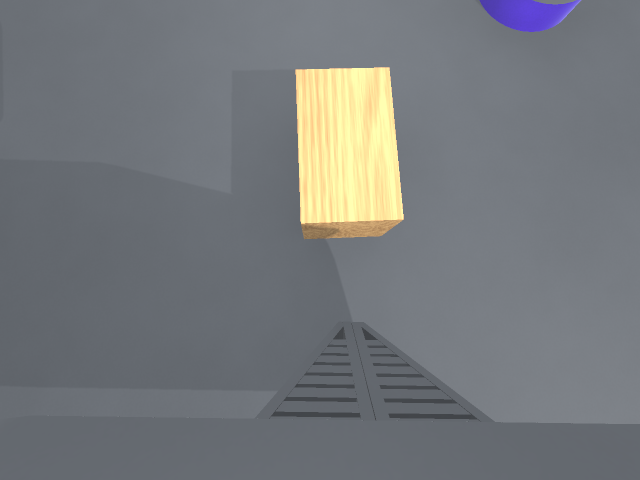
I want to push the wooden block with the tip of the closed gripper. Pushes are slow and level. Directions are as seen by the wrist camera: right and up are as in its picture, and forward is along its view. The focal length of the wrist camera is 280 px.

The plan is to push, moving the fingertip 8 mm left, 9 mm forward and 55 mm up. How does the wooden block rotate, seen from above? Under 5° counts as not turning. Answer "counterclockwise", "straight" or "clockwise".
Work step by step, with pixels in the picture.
The push goes from [350, 333] to [330, 200].
In the picture, it goes mostly up.
The center of mass is at [342, 161]. Projected to the push's height, it's at [341, 167].
The push's line passes left of the center of mass.
Pushing up, left of the center of mass, turns it clockwise.
Answer: clockwise
